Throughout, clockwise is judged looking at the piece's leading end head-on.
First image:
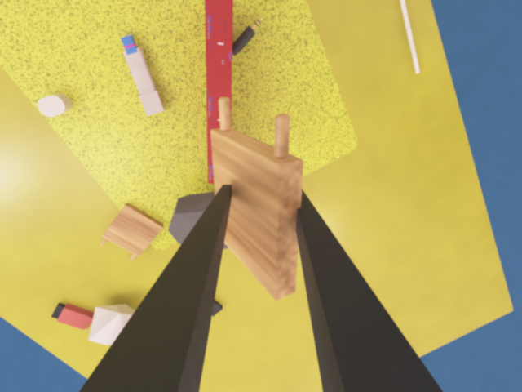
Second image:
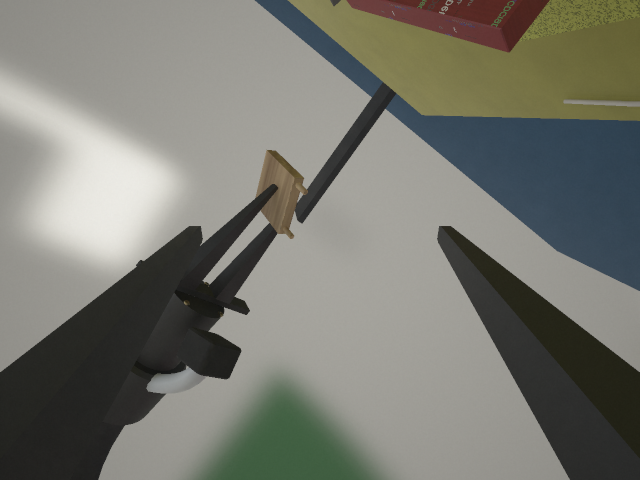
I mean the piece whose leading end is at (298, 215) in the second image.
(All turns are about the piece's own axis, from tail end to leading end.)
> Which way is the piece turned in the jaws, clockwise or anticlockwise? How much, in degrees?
Anticlockwise, 32 degrees

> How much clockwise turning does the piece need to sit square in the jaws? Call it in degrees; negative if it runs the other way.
32
